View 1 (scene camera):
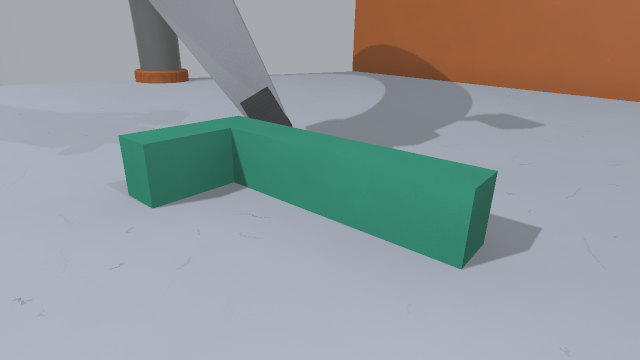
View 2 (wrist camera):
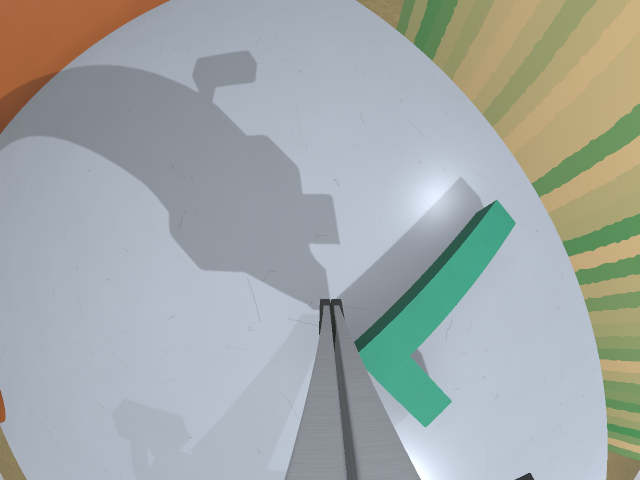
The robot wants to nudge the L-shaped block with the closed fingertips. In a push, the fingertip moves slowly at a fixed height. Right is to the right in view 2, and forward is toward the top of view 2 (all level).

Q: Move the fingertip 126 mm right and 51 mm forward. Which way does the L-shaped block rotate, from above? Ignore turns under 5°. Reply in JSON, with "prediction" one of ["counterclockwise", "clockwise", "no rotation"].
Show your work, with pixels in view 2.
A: The push goes from [330, 313] to [492, 235].
In view 2, it goes mostly right.
The center of mass is at [435, 309].
The push's line passes above the center of mass.
Pushing right, above the center of mass, turns it clockwise.
Answer: {"prediction": "clockwise"}

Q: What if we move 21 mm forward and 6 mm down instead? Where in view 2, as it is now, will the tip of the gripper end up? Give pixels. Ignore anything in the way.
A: [329, 280]

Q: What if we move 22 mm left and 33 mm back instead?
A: [293, 364]

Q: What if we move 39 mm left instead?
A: [267, 312]

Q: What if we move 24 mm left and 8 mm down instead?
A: [291, 312]

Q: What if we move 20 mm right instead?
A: [362, 312]
